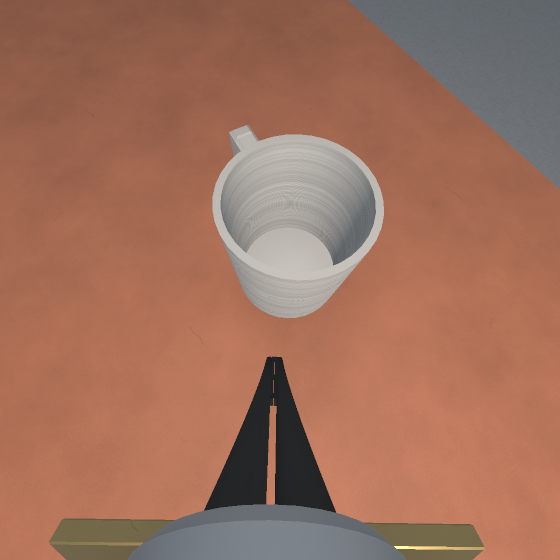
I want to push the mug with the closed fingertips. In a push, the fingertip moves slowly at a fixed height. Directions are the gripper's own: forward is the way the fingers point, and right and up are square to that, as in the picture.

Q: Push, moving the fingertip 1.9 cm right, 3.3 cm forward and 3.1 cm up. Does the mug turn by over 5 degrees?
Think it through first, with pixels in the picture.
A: The push goes from (274, 359) to (304, 289).
In the picture, it goes mostly up.
The center of mass is at (286, 240). Projected to the push's height, it's at (284, 256).
The push's line passes right of the center of mass.
Pushing up, right of the center of mass, turns it counterclockwise.
Answer: Yes
